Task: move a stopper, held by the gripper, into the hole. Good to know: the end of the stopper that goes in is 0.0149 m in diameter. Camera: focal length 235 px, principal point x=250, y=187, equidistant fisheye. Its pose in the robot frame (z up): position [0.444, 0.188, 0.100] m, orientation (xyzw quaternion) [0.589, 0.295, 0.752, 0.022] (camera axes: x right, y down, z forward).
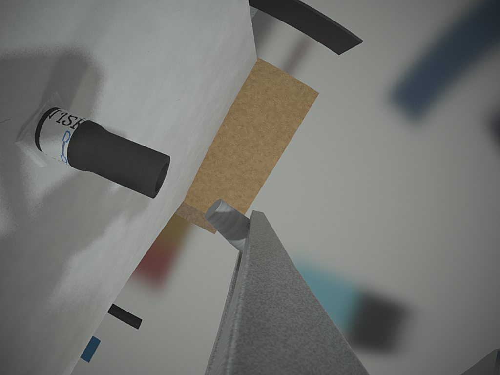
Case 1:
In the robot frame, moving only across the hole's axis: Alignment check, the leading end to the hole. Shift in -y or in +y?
+y
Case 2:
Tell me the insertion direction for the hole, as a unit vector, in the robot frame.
[0.00, -0.12, -0.99]
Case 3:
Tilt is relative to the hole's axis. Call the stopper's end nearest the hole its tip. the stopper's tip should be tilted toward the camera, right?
no
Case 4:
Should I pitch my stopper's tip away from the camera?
Yes.
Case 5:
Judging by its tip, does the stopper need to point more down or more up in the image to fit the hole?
down
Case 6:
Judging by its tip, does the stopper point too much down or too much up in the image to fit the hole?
up
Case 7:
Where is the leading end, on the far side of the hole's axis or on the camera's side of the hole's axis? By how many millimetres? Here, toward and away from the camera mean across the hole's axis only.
Can't tell exactly from this view: somewhere between 13.0 mm to the camera's side and 2.0 mm to the camera's side. A closer look or another angle would help.
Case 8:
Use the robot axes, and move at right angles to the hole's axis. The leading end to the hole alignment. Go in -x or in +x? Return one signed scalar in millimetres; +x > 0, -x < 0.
4.4
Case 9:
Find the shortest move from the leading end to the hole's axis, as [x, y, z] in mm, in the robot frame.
[4.4, 6.3, -0.8]
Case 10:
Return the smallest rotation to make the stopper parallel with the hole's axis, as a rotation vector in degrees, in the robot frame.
[-15, -16, 2]
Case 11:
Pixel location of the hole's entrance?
x=161, y=177
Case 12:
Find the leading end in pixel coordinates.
x=212, y=208
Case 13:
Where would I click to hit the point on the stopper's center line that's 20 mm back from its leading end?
x=243, y=234
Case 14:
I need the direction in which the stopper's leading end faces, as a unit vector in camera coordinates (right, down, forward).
[-0.69, -0.65, -0.32]
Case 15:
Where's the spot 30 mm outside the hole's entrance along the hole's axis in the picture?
x=219, y=200
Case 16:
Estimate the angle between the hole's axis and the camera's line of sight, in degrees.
79°
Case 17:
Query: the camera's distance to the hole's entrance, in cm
11.5 cm
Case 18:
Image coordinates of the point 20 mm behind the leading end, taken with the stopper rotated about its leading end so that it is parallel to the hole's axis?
x=253, y=223
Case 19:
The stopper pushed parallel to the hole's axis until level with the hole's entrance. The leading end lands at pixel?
x=155, y=185
